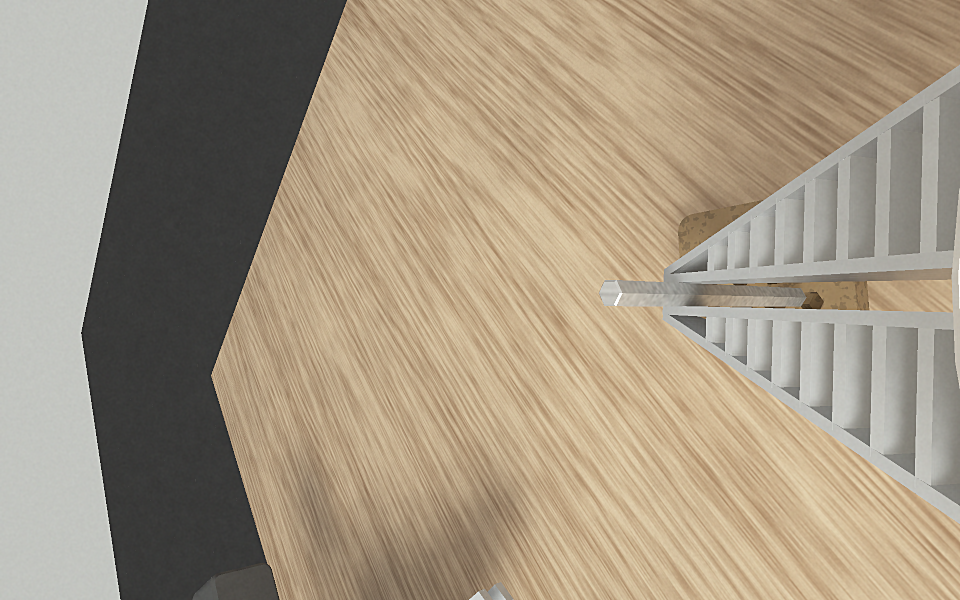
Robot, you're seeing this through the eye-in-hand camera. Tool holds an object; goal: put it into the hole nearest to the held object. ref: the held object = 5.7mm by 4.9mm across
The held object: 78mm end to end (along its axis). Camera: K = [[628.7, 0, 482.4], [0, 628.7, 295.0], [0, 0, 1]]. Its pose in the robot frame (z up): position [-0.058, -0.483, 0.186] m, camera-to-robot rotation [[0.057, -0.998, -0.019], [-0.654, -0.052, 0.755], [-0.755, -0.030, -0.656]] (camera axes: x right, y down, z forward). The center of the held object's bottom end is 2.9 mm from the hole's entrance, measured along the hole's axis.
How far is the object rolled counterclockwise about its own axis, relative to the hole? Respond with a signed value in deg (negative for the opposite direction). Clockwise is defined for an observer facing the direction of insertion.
-5
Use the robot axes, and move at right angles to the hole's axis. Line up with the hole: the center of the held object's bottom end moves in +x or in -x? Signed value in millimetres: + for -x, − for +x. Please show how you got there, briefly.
Move down in the image ≈ 1.2 mm, along [-1.00, 0.01, 0.00]
Move away from the camera ≈ -2.8 mm, along [0.01, 1.00, 0.00]
x: 1.2 × -1.0 + -2.8 × 0.01 = -1.2 mm
Final answer: 1.2
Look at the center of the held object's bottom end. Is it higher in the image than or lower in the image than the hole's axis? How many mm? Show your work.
Tip at (796, 297), hole at (811, 302)
Gap along the axis ≈ 2.9 mm
Pushed straight in, it lands at (800, 297)
Its miss has a component of 4.3 px up in the image
Scale that way ≈ 3.72 px/mm
Offset = 4.3 / 3.72 = 1.2 mm
Final answer: higher, 1.2 mm
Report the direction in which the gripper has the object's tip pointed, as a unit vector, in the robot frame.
[0.02, -0.02, -1.00]
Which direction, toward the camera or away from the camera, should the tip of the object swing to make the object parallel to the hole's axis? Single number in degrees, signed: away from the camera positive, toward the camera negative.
1
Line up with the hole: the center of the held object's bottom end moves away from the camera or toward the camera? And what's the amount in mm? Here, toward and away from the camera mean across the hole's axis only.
toward, 2.8 mm
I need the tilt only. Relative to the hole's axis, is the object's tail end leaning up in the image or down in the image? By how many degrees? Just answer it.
down, 1 degree
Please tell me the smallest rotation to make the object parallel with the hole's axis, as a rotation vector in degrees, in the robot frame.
[1, 1, 0]
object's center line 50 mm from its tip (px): (691, 294)
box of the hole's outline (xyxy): [799, 291, 823, 313]
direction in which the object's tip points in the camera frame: [0.77, 0.01, 0.64]
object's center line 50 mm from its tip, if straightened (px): (696, 290)
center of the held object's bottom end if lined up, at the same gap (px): (806, 302)
